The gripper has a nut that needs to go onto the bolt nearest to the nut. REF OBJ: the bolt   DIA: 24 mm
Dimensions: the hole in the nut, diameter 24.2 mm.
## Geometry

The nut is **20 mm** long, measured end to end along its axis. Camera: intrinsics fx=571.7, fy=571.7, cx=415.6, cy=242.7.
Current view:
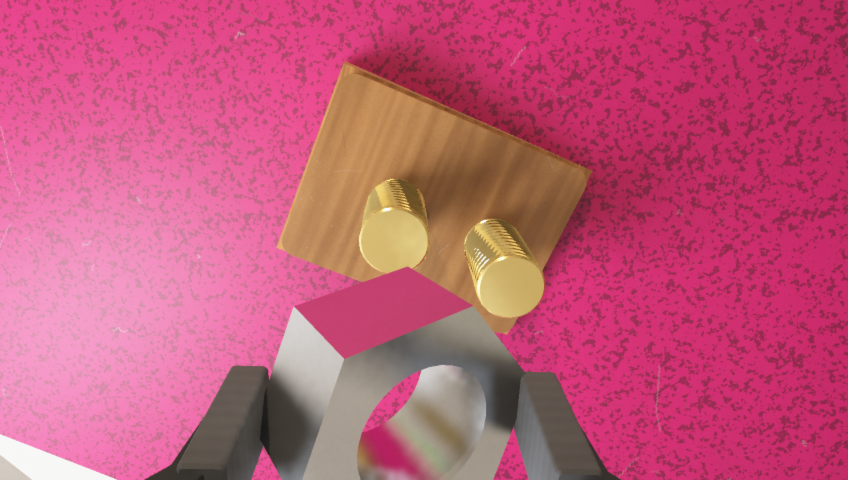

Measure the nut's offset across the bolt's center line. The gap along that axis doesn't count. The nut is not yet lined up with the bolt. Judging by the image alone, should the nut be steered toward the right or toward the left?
Toward the right

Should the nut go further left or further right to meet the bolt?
right

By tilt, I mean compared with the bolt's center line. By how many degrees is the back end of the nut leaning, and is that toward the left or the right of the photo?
30°, toward the right.

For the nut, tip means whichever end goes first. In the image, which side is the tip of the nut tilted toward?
Left

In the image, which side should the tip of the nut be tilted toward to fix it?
Right
